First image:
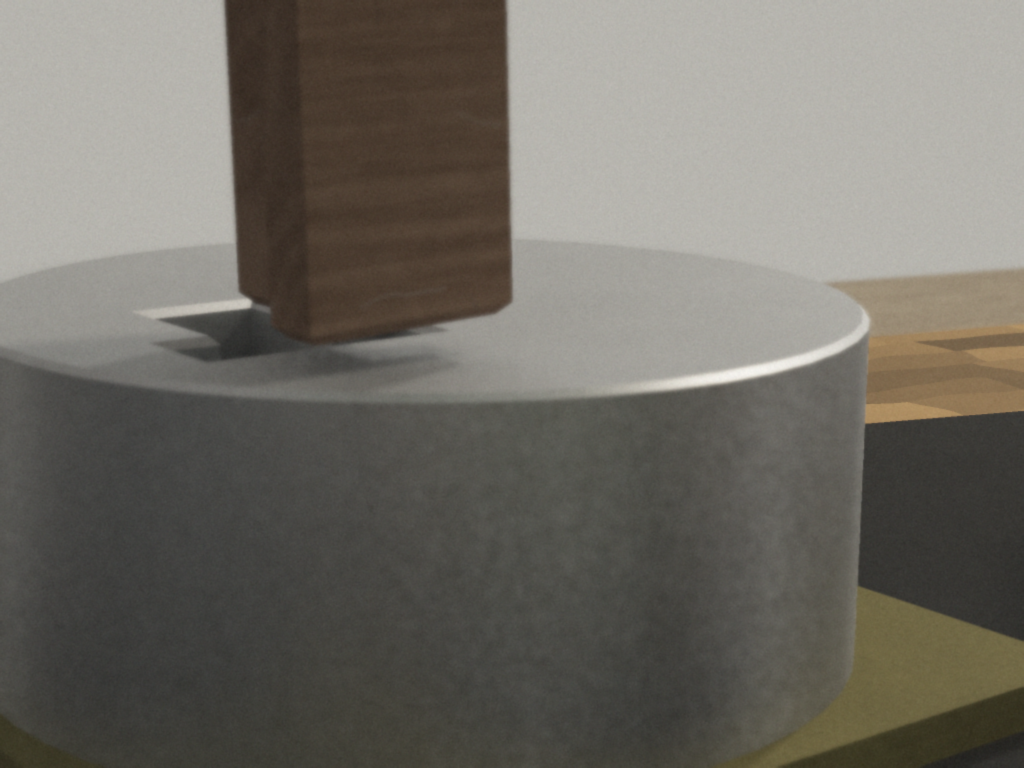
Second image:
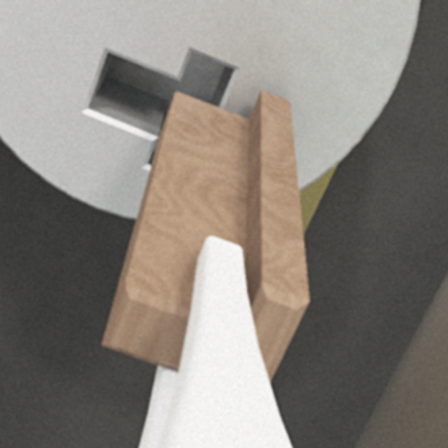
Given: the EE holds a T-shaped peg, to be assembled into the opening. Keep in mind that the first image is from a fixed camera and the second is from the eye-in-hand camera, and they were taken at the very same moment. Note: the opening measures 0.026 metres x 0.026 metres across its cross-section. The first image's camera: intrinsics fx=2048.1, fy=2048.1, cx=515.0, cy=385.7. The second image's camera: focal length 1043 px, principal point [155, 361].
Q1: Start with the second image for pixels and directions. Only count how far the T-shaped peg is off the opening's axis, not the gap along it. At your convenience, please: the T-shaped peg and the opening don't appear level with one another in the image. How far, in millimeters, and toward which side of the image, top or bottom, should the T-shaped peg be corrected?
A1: Toward the top, 4.4 mm
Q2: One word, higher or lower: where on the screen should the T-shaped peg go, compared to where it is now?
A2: higher
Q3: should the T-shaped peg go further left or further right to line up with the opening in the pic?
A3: further left
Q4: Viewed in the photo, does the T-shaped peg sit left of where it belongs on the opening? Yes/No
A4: No
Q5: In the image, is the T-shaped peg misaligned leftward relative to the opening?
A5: No
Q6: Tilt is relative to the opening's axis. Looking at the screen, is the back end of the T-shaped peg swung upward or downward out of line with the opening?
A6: downward
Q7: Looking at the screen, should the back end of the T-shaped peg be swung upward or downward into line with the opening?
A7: upward
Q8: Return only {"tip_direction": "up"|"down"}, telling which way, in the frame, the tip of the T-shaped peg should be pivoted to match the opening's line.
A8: {"tip_direction": "down"}
